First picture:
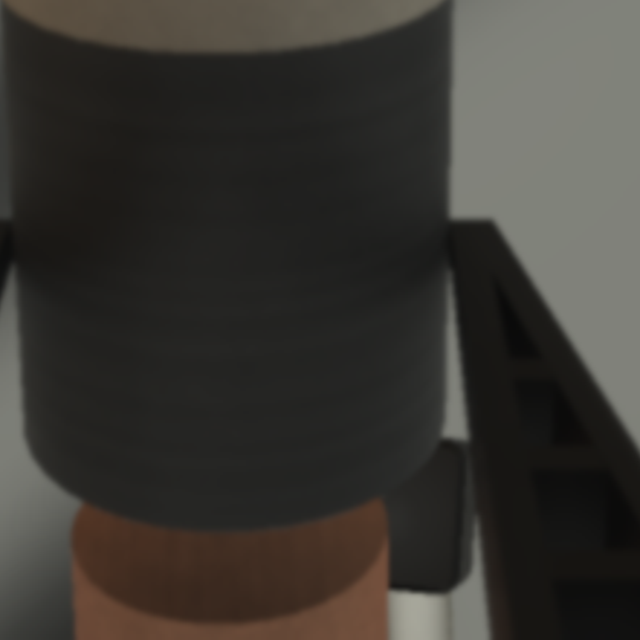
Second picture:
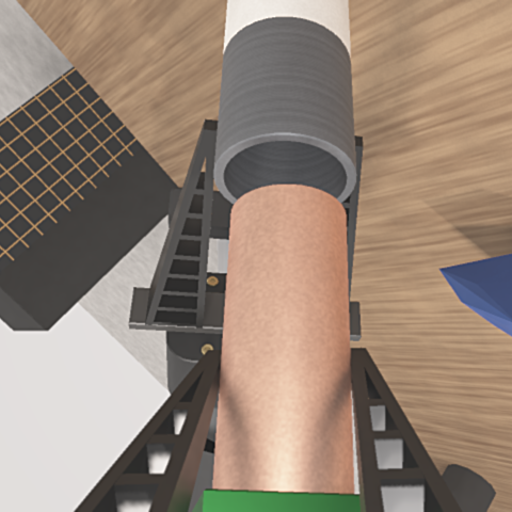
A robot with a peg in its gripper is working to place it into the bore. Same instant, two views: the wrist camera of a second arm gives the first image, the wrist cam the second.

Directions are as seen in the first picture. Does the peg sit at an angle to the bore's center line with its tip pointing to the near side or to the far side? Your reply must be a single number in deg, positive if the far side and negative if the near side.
0
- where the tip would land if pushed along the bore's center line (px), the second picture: (289, 177)
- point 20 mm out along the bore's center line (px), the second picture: (284, 241)
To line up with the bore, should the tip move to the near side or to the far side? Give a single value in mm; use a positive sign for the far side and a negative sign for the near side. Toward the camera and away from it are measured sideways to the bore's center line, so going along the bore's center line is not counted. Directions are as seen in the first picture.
-1.4
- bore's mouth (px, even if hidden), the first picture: (235, 411)
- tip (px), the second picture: (288, 217)
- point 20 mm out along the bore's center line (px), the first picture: (239, 592)
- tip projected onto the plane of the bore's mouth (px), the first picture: (227, 404)
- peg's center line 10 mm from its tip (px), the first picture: (232, 612)
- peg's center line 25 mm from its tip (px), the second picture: (287, 301)
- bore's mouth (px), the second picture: (285, 180)
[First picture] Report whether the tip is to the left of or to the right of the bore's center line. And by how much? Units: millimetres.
0.8 mm left
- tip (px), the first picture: (229, 524)
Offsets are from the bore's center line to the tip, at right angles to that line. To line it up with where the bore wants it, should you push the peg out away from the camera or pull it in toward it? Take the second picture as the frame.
Push out
